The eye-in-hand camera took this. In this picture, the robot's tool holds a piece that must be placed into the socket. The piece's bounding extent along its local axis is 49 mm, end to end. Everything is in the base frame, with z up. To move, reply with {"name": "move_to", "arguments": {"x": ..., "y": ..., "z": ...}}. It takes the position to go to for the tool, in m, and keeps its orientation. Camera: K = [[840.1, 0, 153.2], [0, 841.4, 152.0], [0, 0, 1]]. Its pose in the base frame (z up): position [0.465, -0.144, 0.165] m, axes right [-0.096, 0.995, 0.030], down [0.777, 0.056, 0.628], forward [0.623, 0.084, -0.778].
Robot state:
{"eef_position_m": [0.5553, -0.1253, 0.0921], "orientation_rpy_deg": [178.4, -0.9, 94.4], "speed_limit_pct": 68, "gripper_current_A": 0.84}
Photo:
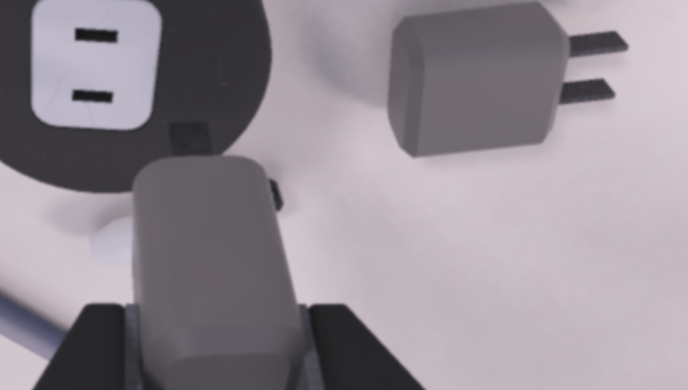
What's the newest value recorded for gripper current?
0.84 A

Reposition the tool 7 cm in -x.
{"name": "move_to", "arguments": {"x": 0.4853, "y": -0.1253, "z": 0.0921}}
